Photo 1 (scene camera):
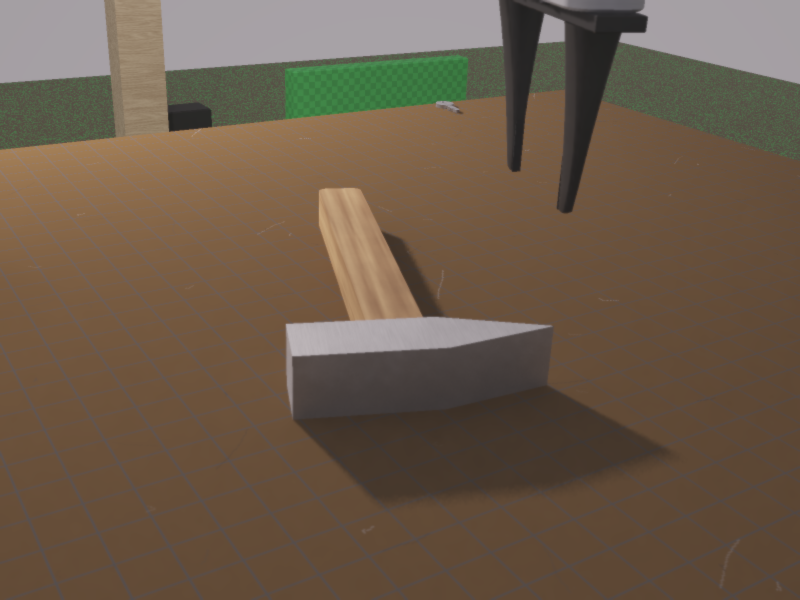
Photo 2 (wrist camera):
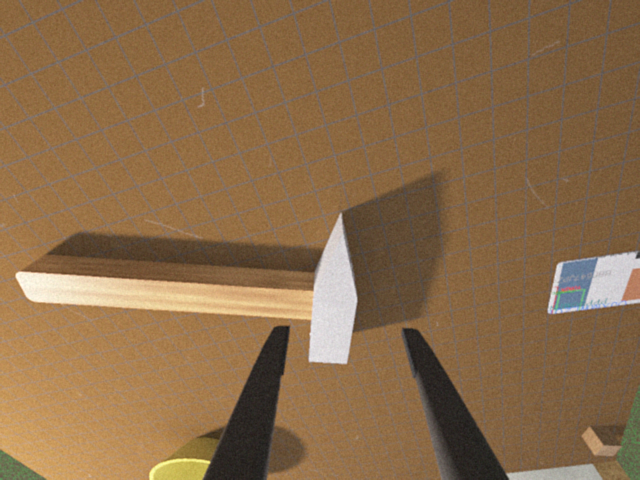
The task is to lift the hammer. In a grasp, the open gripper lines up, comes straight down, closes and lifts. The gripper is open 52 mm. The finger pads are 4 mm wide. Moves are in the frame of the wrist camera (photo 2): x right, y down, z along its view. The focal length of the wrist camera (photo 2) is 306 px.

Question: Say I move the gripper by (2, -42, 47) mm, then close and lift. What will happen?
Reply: The fingers miss it, and close on air.

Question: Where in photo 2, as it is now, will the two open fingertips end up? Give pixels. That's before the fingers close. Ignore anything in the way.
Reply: (299, 239) and (383, 240)

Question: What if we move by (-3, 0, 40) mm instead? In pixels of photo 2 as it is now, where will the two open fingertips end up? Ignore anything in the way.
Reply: (292, 308) and (379, 310)

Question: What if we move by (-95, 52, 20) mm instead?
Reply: (115, 414) and (212, 417)

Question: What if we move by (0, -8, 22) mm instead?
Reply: (294, 301) and (390, 303)

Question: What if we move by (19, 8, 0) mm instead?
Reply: (330, 344) and (442, 347)

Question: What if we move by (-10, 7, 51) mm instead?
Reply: (282, 316) and (364, 318)

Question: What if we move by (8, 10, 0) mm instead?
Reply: (306, 349) and (418, 352)

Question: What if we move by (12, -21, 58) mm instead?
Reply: (316, 270) and (396, 272)
